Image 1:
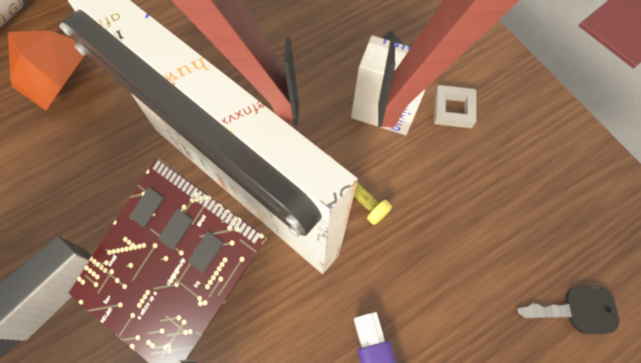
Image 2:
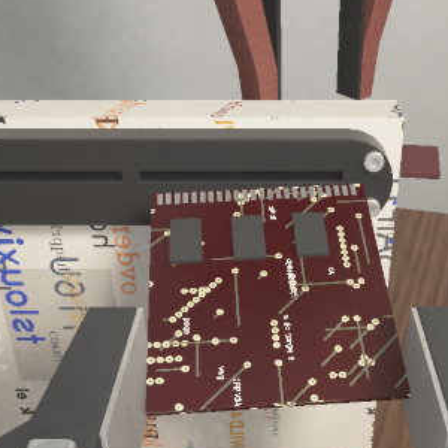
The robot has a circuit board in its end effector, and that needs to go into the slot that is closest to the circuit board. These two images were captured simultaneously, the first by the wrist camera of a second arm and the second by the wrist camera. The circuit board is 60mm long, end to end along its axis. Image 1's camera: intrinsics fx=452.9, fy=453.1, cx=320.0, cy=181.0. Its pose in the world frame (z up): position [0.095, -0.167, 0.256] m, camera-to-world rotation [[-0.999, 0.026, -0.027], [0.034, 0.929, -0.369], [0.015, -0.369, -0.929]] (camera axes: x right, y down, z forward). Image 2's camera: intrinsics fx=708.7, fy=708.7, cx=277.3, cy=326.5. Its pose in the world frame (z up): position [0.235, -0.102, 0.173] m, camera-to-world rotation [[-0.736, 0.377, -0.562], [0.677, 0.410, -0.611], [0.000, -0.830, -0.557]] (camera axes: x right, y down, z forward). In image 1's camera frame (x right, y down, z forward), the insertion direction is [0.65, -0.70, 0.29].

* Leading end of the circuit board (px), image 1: (210, 196)
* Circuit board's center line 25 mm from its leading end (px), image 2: (266, 269)
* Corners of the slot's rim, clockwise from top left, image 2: (139, 172), (342, 172), (341, 181), (140, 181)
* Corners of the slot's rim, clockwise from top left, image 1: (176, 122), (277, 208), (278, 210), (178, 125)
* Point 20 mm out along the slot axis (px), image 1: (185, 204)
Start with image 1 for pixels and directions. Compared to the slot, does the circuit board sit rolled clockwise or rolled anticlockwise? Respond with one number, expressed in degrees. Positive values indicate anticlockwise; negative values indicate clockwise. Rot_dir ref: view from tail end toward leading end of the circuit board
0.0
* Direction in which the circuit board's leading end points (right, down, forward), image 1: [0.55, -0.83, -0.03]
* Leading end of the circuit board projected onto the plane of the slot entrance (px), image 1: (234, 171)
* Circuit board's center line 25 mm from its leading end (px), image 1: (171, 255)
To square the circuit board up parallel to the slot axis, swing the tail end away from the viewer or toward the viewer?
Toward
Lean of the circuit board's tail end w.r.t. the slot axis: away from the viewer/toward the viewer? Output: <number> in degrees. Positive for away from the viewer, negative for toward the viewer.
16.6
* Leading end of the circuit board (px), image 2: (258, 190)
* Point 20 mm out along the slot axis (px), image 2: (237, 209)
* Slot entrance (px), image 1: (225, 165)
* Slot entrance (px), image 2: (240, 176)
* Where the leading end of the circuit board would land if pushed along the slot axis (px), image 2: (259, 171)
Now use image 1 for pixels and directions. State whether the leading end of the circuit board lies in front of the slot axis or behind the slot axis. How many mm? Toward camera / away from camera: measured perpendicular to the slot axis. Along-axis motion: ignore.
3.3 mm in front
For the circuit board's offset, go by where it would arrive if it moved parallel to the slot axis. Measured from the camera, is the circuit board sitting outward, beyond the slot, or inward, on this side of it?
Inward
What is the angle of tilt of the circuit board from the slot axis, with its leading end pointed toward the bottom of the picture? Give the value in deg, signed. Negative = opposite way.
-12.3
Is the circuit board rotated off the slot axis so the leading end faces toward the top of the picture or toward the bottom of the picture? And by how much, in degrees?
12.3° up
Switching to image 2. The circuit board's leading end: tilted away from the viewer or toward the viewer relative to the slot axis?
Toward
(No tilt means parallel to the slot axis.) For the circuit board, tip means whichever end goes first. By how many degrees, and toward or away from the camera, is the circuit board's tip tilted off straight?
19.4 degrees, toward the camera.
